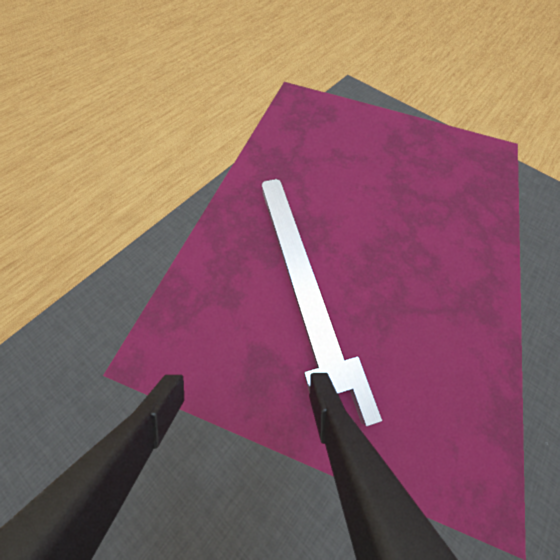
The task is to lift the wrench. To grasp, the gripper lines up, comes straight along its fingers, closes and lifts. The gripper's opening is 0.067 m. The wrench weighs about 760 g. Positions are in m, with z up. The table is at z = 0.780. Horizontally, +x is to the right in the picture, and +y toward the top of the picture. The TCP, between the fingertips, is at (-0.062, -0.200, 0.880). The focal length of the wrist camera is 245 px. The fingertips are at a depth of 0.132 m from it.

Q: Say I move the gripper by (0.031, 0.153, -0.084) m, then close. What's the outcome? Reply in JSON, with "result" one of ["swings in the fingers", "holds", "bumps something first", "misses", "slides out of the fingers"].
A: {"result": "slides out of the fingers"}

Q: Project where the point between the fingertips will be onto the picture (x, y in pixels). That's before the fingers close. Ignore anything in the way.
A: (289, 233)
